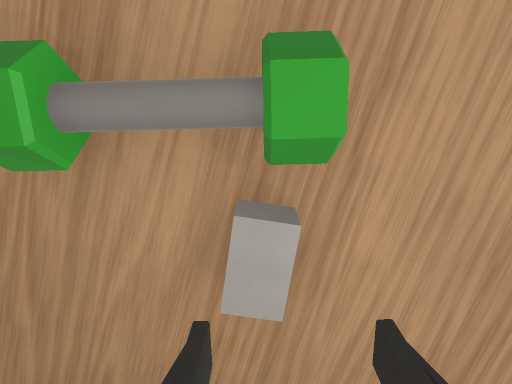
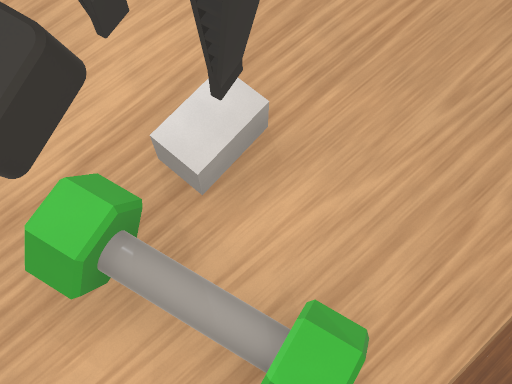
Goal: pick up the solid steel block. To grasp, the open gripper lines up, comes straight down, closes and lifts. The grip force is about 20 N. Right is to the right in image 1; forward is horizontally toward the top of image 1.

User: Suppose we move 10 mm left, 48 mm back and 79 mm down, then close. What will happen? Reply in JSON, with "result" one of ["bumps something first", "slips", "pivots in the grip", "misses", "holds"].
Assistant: {"result": "slips"}
